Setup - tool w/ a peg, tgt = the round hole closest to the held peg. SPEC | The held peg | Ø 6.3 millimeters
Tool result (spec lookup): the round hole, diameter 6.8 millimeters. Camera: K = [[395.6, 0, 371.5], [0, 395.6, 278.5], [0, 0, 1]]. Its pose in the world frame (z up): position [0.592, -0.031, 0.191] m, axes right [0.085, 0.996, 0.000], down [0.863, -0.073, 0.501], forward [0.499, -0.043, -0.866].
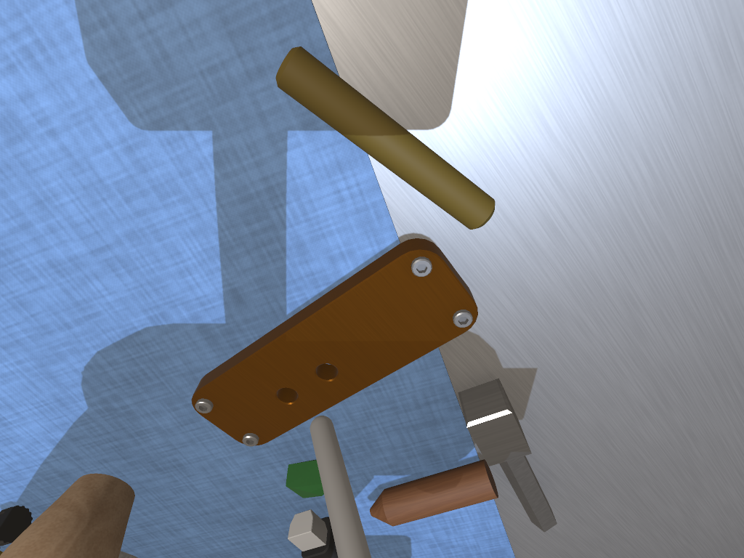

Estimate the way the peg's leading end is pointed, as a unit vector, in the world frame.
[-0.03, -0.30, -0.95]
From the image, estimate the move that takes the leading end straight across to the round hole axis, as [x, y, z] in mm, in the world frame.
[0.0, 0.2, 0.0]
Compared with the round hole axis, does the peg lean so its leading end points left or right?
left
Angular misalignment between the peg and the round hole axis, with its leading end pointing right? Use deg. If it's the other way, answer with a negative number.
-18
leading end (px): [319, 419]
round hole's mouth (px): [326, 372]
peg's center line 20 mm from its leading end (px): [336, 485]
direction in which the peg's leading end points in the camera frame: [-0.30, -0.48, 0.82]
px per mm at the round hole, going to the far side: 2.4
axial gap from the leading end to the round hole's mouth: 18 mm
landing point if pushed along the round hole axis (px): [326, 372]
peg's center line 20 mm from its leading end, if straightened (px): [309, 489]
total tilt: 18°
